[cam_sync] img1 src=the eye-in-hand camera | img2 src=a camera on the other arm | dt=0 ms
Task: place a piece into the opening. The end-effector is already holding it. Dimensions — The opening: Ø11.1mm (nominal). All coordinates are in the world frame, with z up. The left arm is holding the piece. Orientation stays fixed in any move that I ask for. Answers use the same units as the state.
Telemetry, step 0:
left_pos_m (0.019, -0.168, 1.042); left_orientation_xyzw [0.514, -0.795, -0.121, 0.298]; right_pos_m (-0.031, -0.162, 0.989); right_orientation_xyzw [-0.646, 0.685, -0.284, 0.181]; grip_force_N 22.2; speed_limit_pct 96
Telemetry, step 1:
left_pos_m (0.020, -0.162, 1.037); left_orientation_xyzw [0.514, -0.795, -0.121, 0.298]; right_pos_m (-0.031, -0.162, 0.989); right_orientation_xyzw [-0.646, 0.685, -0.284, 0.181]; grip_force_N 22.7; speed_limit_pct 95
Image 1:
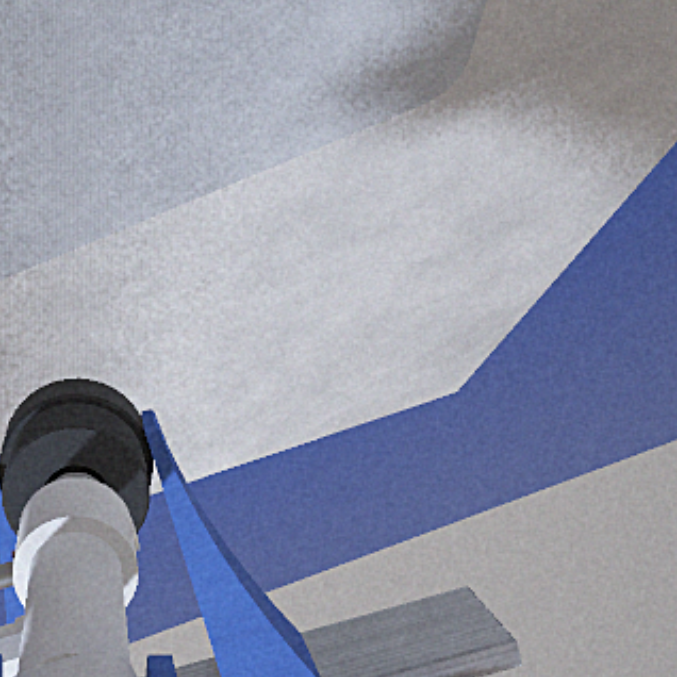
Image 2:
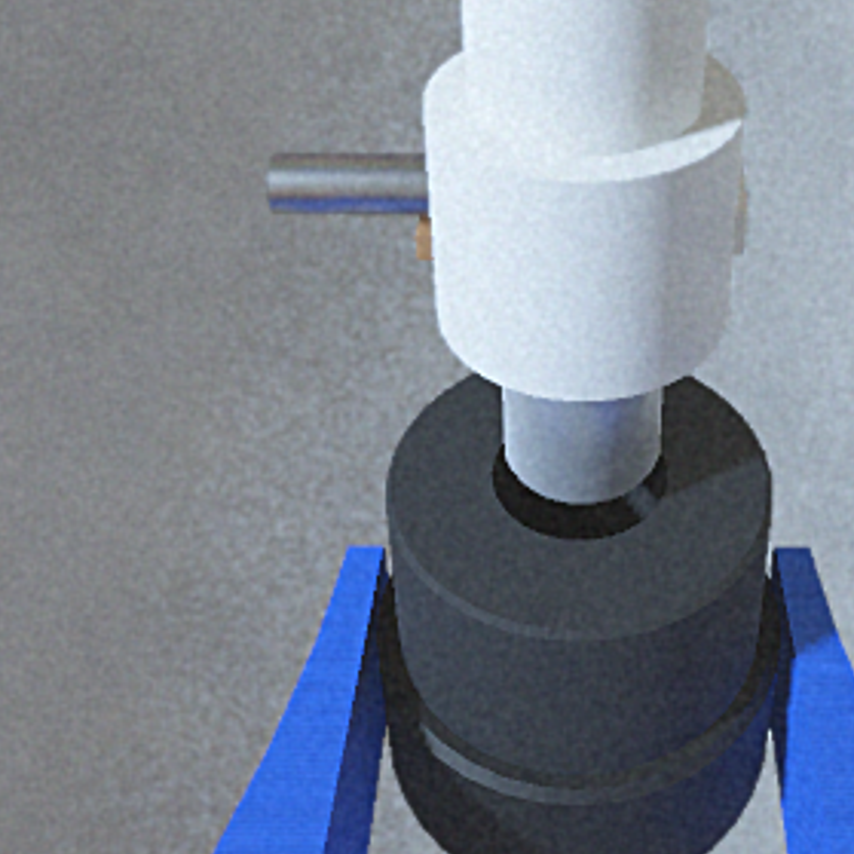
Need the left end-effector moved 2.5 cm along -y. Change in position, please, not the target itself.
(0.000, -0.025, 0.000)
